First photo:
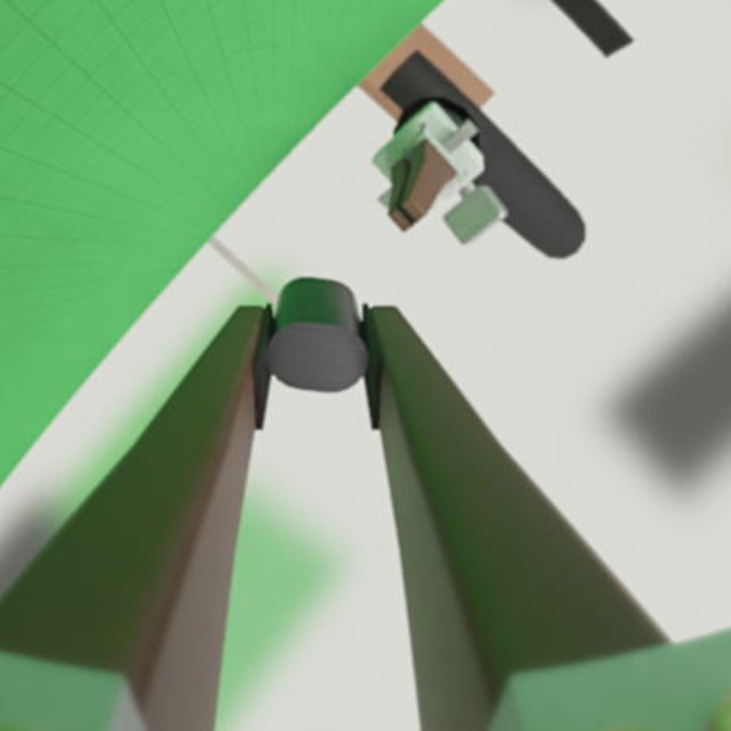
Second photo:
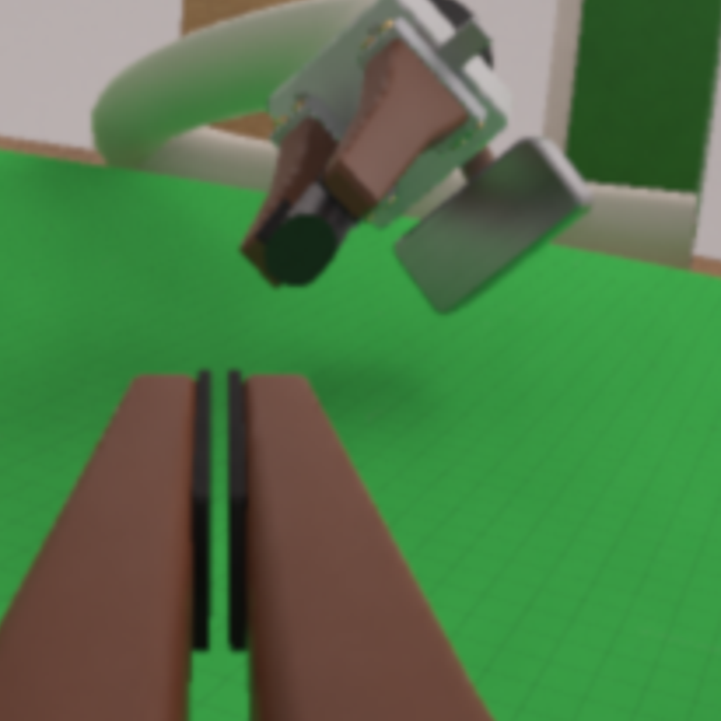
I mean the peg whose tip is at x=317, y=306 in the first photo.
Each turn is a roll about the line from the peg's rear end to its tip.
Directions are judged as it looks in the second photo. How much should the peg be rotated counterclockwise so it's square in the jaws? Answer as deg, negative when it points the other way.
-8
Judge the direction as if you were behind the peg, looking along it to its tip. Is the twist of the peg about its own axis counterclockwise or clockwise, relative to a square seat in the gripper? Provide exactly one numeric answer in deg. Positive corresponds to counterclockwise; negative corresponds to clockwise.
-8
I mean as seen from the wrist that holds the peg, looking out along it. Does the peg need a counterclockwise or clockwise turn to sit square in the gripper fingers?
Counterclockwise
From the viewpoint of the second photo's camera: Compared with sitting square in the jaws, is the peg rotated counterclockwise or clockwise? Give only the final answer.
Counterclockwise
